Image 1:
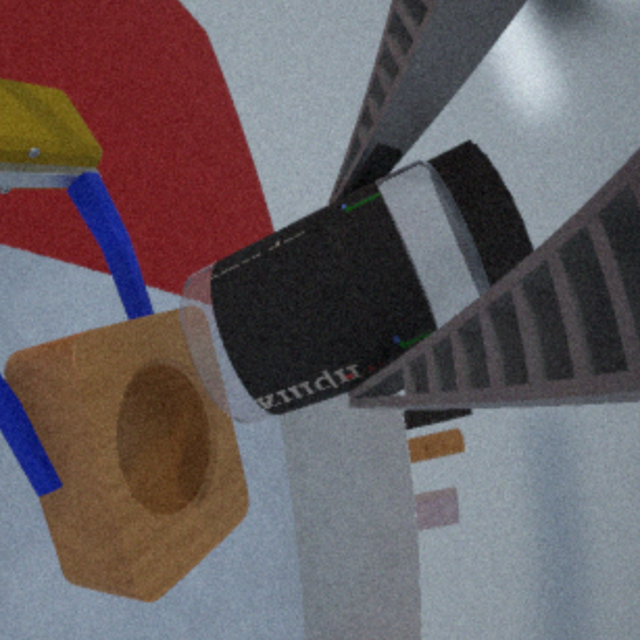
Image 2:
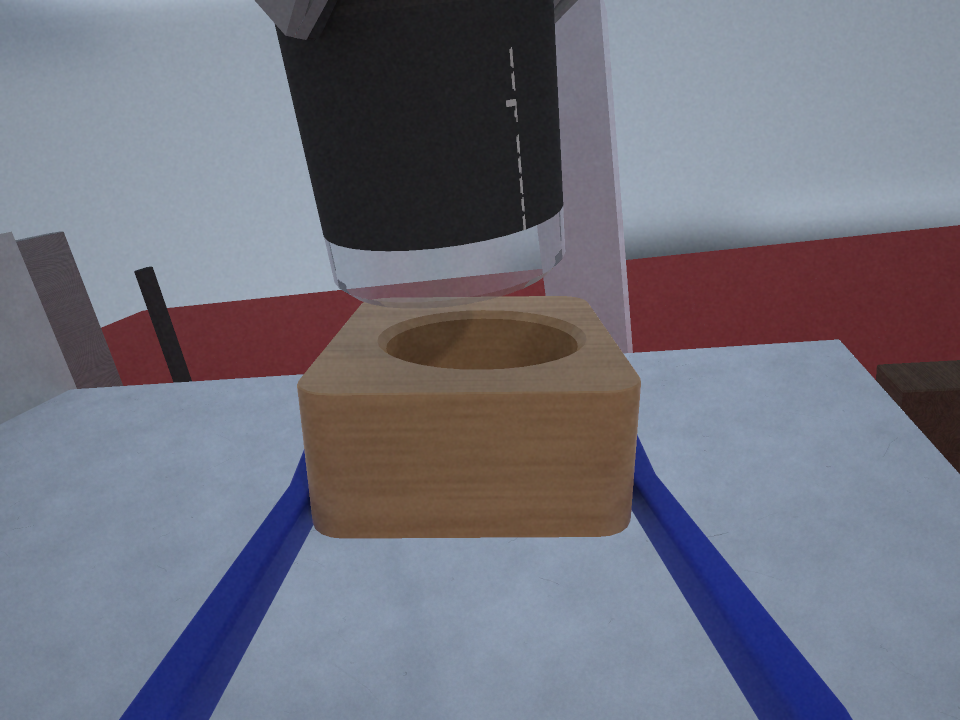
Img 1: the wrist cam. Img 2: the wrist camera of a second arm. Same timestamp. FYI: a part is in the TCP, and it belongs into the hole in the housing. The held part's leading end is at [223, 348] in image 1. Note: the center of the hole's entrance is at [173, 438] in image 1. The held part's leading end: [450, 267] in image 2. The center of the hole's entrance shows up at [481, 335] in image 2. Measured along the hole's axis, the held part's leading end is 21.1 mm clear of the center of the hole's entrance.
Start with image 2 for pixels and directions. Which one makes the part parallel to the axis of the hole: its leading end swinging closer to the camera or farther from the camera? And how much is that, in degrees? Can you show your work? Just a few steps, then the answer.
If it were straight, the part would be seen about 80° from end-on
It's seen about 72° from end-on
Its back end leans 80 - 72 = 8° closer to the camera, so its leading end points farther from the camera
Answer: closer, 8 degrees
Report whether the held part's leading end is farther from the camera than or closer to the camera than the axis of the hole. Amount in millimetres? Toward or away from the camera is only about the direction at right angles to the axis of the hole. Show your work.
Image 2: leading end at [450, 267], hole at [481, 335]
Image 1: leading end at [223, 348], hole at [173, 438]
Let g be the gap along the axis, d the offset away from image 2's camera, and s the offset to the right in image 2
s ≈ -6.7 mm
In image 2 it looks 13.7 mm out along the axis: 0.96 g + 0.28 d + 0.01 s = 13.7
In image 1 it looks -24.5 mm across the axis (down is positive): 0.95 d + 0.32 s = -24.5
Solving: g = 21.2 mm, d = -23.5 mm
Answer: closer, 23.5 mm
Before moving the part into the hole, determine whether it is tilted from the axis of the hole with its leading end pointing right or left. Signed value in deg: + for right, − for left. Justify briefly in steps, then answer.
Leading end at [450, 267]
30 mm back along its center line: [428, 107]
If it were straight, that would be at [446, 106]
The difference has a component of 16.6 px left
At about 5.49 px/mm, that's 16.6 / 5.49 = 3.0 mm
Its back end leans asin(3.0 / 30) = 6° that way, so its leading end points right
Answer: 6
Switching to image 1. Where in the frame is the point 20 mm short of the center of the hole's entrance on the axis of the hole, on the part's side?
[229, 433]
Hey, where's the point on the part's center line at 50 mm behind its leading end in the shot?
[385, 279]
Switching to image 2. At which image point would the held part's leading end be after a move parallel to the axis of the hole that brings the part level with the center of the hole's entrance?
[453, 366]
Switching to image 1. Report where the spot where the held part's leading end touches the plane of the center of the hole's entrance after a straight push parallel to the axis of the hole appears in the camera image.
[165, 360]
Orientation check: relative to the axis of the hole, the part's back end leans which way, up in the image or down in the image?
up
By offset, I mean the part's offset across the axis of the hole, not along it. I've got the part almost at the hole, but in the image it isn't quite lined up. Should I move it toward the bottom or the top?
bottom
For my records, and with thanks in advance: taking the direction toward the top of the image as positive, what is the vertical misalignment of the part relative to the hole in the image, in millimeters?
+24.4 mm
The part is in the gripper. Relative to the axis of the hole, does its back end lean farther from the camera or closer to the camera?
farther
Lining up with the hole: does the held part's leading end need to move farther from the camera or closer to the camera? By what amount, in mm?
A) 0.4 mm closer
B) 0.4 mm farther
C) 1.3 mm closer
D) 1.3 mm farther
C
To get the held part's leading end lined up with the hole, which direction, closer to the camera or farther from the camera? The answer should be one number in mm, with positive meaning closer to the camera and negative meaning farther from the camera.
1.3
